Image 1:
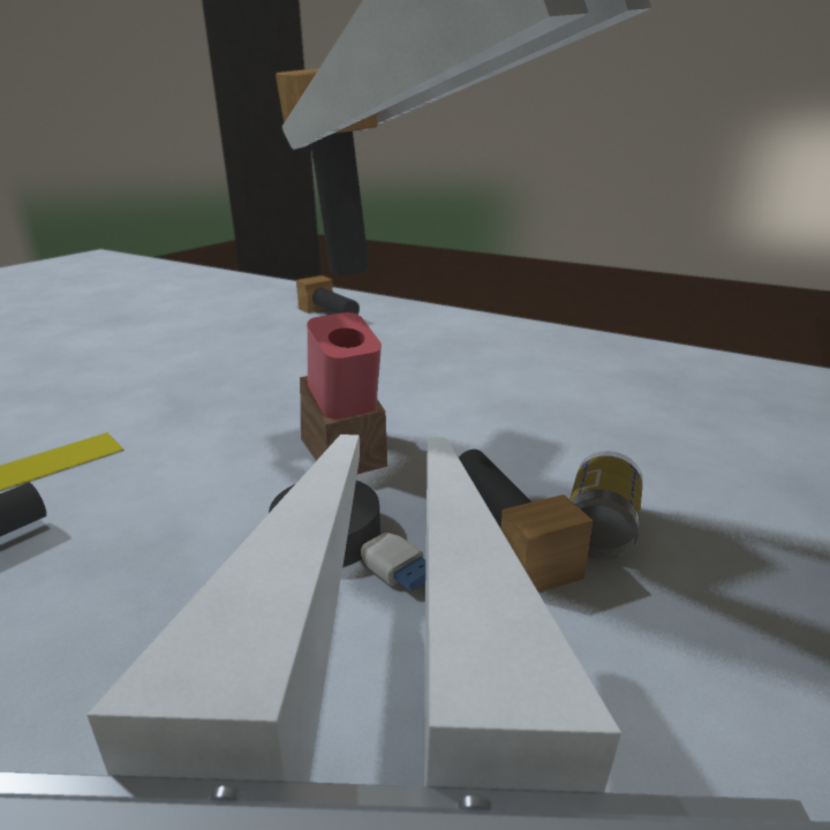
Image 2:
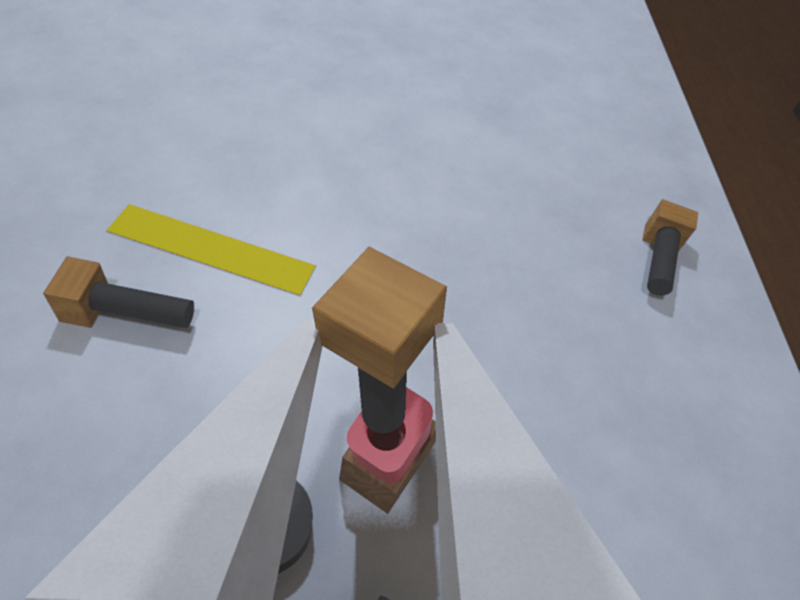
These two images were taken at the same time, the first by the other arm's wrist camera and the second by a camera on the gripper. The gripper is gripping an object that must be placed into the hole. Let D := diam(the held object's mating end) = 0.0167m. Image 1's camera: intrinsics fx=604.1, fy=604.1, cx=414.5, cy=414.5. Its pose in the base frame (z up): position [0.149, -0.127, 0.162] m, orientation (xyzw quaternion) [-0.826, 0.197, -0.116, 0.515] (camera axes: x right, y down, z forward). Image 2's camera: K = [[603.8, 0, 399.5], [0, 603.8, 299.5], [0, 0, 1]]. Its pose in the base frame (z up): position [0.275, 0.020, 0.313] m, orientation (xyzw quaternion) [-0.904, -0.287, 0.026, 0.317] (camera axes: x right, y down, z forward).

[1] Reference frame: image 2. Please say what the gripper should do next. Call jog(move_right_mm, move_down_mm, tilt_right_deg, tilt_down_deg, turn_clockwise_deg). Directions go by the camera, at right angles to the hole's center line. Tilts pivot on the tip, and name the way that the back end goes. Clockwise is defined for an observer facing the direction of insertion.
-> jog(0.0, -0.2, -1, 13, 0)
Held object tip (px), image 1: [349, 268]
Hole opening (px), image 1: [346, 337]
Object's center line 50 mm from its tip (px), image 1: [332, 141]
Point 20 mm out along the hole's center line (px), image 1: [348, 299]
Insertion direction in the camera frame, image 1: [-0.10, 0.77, 0.63]
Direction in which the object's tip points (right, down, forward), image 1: [0.08, 0.84, 0.54]
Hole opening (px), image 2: [386, 431]
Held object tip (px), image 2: [383, 412]
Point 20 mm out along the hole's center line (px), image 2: [384, 420]
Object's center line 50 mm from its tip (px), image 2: [381, 341]
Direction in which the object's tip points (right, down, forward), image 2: [-0.01, 0.59, 0.80]
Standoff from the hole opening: 35.0 mm
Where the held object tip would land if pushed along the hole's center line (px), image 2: [386, 431]
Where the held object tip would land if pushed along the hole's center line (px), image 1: [346, 337]
